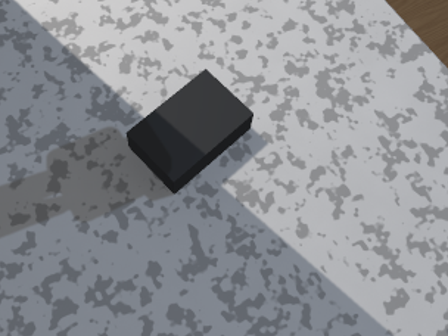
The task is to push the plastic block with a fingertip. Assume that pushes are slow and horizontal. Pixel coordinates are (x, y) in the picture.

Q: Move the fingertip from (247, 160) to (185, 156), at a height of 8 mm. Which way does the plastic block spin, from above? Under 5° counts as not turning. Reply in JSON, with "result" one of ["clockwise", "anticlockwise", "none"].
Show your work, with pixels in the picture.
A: In the picture, it goes mostly left.
The center of mass is at (190, 130).
The push's line passes below the center of mass.
Pushing left, below the center of mass, turns it clockwise.
Answer: {"result": "clockwise"}
